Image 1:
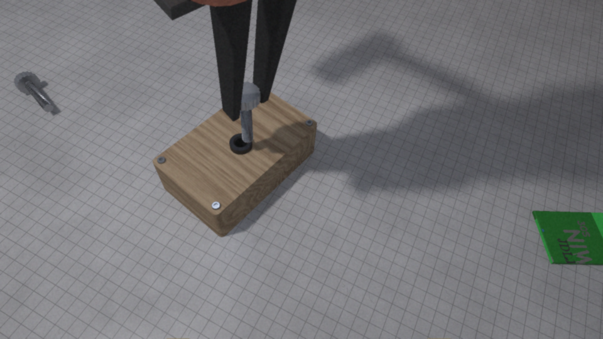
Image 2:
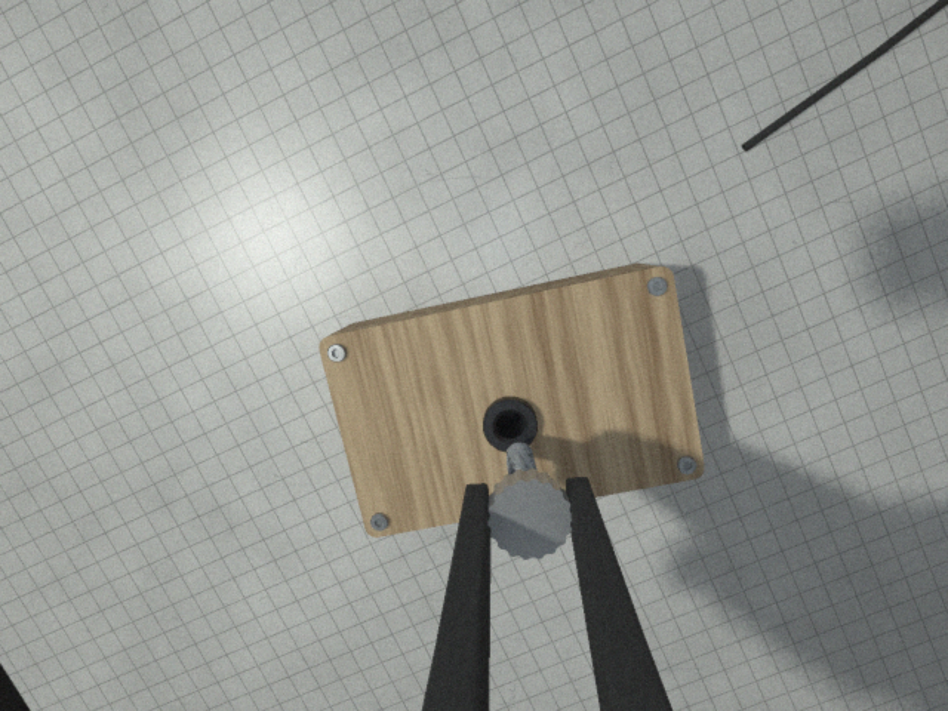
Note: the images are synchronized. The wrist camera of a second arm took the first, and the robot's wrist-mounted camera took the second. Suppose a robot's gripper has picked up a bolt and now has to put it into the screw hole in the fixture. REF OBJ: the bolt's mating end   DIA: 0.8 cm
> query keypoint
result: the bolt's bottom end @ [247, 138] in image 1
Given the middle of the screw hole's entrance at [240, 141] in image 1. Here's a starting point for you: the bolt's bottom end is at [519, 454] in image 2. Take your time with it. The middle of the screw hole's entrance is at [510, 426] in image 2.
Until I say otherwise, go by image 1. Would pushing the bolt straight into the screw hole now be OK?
Not yet. Shift the bolt 5.3 mm left and 4.2 mm to the far side. Then slide it straight in.
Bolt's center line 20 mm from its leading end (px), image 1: [246, 119]
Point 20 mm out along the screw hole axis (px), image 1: [238, 123]
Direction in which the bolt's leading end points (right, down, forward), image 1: [-0.07, 0.58, 0.81]
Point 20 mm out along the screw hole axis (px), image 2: [511, 447]
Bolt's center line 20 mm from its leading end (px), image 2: [523, 479]
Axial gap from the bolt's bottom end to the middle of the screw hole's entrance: 7.7 mm
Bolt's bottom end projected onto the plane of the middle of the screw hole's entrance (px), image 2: [518, 446]
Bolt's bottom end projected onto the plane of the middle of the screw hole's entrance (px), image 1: [248, 145]
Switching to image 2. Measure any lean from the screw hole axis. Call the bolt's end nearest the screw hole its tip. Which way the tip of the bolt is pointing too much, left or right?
It points too much to the left.
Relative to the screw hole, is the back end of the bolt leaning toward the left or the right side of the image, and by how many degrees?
Toward the right side, 1.5 degrees
